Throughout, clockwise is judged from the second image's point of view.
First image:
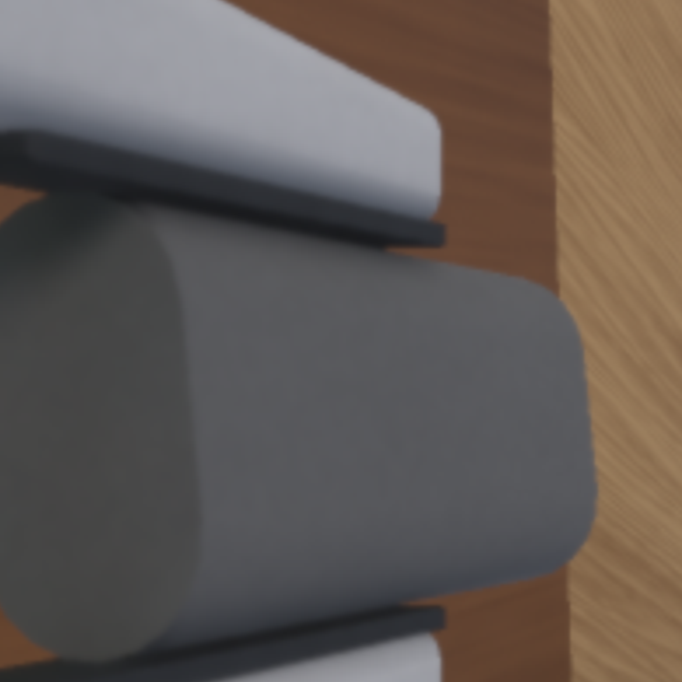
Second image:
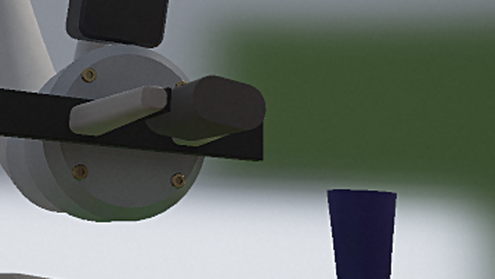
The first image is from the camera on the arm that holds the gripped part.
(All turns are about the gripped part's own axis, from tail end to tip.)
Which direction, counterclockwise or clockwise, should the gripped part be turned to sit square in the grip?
counterclockwise
